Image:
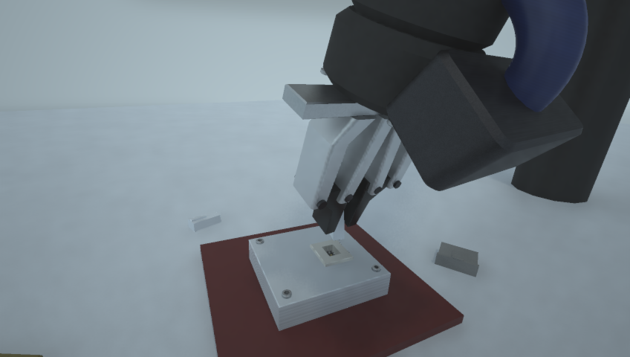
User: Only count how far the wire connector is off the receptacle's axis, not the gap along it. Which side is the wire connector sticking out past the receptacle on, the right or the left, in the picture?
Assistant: right
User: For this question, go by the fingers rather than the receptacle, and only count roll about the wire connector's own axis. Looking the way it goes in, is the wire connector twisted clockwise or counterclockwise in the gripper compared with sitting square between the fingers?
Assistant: It's twisted clockwise in the gripper.
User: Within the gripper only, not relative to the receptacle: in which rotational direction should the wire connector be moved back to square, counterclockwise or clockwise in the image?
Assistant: Counterclockwise
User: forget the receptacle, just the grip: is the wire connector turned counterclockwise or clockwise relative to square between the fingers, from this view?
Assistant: clockwise
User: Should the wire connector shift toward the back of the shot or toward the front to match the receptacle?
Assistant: Toward the front
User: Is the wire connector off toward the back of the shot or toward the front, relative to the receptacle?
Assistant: Toward the back
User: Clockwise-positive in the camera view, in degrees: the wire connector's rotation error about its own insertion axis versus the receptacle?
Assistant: 12°
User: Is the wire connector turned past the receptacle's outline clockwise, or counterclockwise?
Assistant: clockwise
